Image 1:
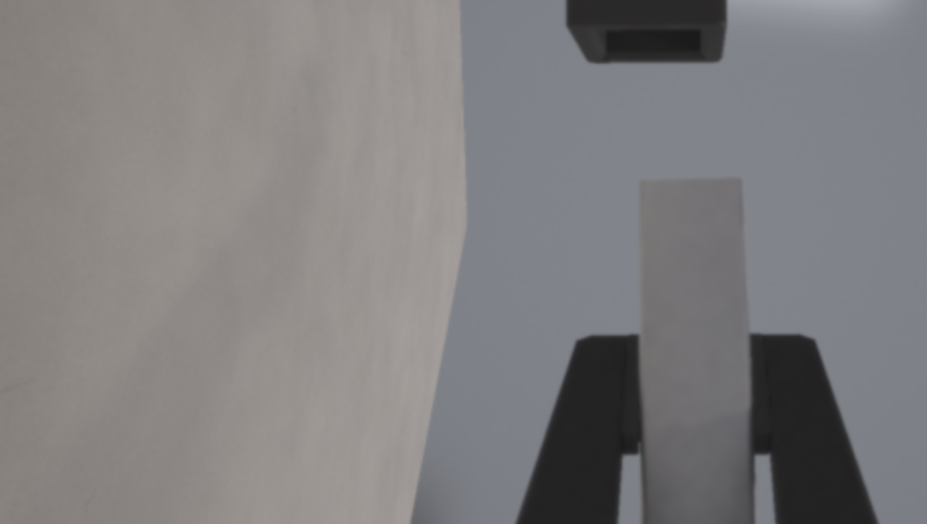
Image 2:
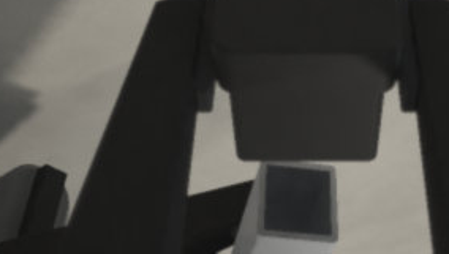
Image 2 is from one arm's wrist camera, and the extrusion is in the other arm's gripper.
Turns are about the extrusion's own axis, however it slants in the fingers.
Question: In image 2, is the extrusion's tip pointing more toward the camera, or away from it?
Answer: toward
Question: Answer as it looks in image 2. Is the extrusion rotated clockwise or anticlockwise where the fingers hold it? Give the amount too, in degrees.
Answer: 0 deg
